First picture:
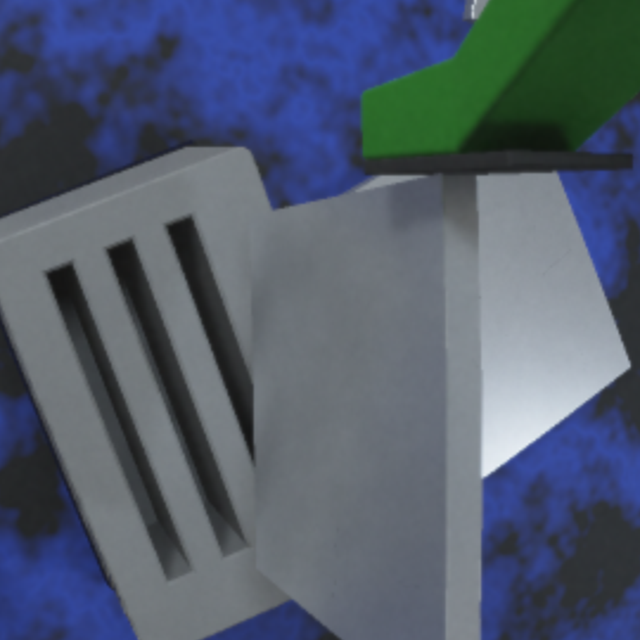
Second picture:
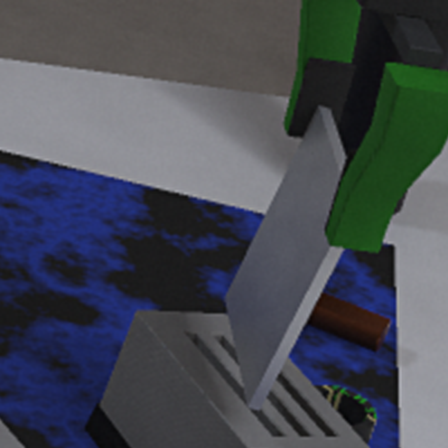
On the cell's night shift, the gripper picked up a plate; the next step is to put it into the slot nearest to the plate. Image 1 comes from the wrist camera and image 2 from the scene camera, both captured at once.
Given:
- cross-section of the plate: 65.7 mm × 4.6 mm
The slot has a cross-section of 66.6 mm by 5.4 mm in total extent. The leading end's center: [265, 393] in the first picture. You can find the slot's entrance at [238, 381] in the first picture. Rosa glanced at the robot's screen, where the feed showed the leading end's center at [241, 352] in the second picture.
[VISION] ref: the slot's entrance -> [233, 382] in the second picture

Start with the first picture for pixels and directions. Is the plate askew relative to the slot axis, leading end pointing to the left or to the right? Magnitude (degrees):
Right, 1°
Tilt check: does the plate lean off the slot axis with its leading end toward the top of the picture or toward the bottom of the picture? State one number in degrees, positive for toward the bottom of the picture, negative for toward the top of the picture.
7
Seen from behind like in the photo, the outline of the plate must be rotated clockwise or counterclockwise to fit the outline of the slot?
counterclockwise
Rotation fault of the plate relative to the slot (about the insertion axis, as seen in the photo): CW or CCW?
CW
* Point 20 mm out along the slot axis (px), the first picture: [268, 402]
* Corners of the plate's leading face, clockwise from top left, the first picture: [249, 215], [273, 215], [279, 565], [255, 567]
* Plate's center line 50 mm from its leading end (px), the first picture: [358, 423]
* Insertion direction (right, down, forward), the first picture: [-0.21, -0.06, 0.97]
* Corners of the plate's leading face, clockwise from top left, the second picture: [224, 298], [235, 301], [259, 411], [247, 408]
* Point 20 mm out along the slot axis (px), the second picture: [253, 336]
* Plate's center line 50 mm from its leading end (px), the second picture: [297, 242]
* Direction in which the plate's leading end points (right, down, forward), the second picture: [-0.35, 0.74, 0.57]
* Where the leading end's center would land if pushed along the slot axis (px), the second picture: [229, 380]
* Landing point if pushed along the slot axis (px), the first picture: [246, 381]
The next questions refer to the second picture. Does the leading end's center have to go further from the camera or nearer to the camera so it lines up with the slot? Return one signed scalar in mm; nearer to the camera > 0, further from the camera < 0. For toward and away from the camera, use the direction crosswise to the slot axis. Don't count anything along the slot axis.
-0.5
